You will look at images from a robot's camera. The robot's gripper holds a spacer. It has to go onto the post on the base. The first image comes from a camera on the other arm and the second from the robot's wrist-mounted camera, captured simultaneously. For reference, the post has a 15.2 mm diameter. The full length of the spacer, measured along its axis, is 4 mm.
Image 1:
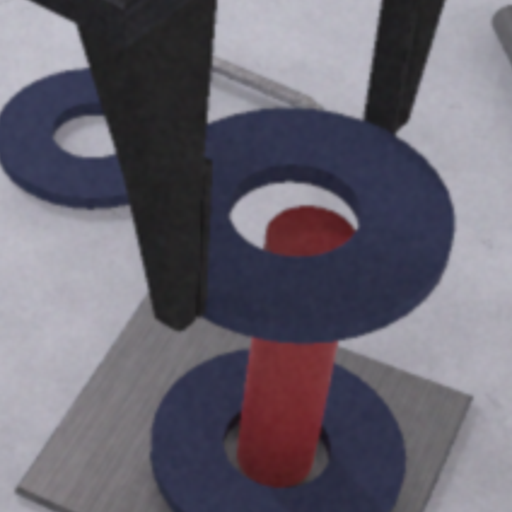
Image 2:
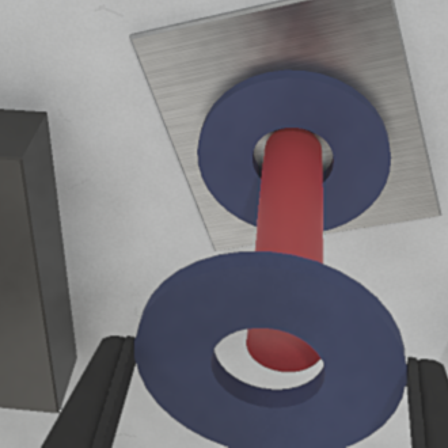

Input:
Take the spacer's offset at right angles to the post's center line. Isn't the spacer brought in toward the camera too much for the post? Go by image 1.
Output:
Yes

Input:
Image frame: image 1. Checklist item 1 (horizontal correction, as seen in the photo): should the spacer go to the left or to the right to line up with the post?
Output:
Right

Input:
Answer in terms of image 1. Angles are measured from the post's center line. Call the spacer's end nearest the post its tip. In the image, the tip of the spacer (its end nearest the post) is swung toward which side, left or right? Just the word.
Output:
right

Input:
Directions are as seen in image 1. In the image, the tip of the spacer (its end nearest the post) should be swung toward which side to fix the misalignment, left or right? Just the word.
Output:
left

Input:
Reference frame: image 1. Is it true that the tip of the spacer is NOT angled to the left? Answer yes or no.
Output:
yes
